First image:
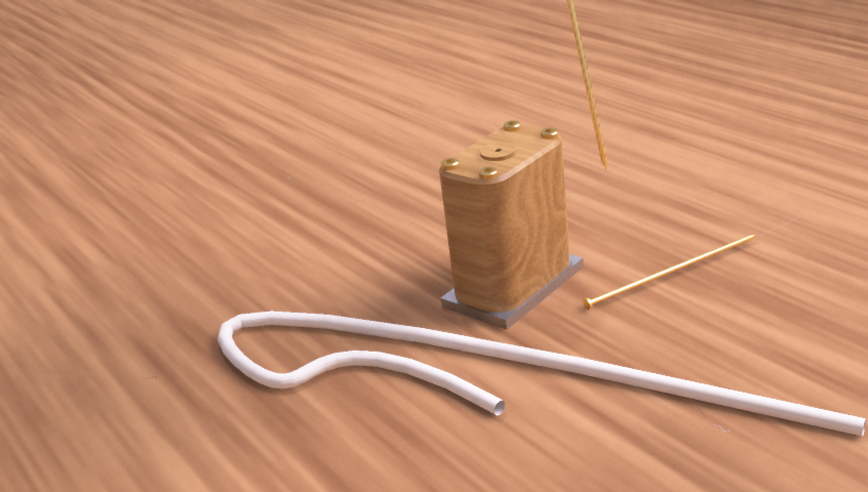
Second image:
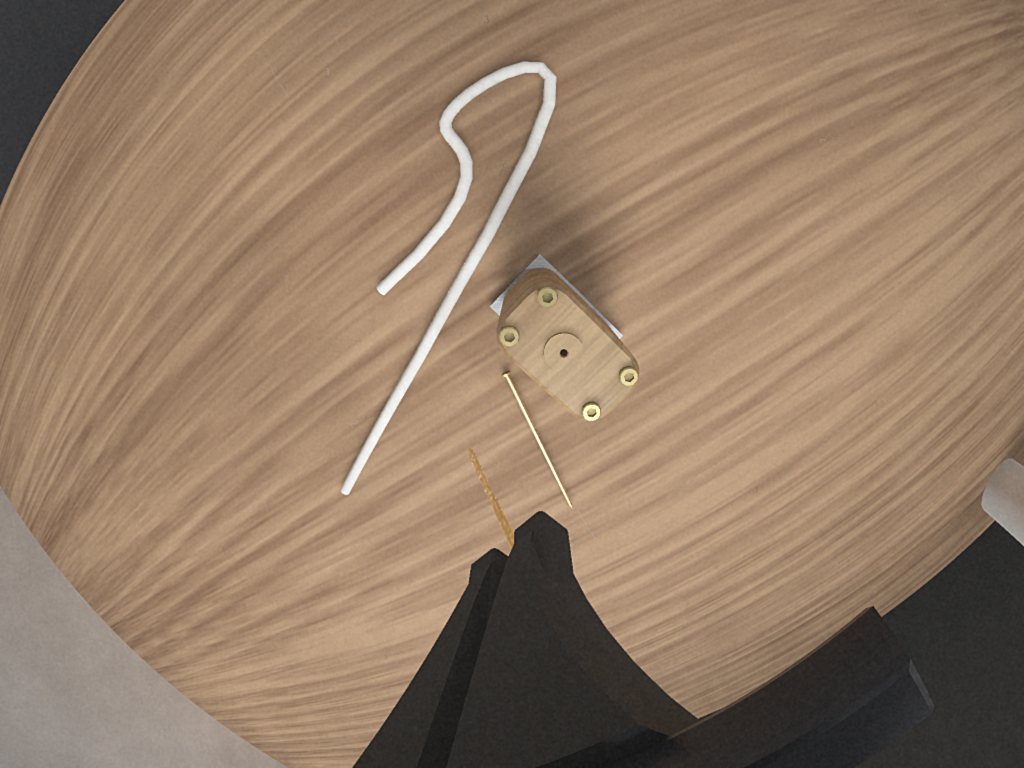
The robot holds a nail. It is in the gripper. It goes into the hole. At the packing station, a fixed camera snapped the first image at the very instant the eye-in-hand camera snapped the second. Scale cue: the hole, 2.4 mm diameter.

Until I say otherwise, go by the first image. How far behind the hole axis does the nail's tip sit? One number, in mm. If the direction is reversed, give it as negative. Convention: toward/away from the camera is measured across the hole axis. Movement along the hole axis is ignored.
-25.3
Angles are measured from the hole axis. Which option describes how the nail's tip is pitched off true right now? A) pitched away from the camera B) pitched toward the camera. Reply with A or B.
B
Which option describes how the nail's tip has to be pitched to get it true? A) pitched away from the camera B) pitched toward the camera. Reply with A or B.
A
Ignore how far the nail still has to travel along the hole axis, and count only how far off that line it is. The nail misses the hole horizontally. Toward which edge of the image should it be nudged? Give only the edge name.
left
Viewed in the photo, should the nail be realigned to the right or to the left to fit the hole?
Left
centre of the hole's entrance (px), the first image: (497, 149)
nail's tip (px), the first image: (606, 169)
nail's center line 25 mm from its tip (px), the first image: (589, 91)
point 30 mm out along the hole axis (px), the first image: (489, 65)
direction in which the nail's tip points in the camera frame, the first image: [0.24, 0.94, 0.22]
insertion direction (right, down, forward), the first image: [0.12, 0.87, 0.48]
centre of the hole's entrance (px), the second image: (563, 353)
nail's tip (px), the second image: (469, 448)
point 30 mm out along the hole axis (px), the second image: (575, 388)
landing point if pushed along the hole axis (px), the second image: (469, 446)
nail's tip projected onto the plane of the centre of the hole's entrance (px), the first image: (606, 173)
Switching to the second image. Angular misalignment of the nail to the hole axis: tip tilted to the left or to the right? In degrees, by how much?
left, 15 deg
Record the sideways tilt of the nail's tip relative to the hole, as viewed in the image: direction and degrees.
Left, 15°
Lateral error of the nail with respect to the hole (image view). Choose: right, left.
Left
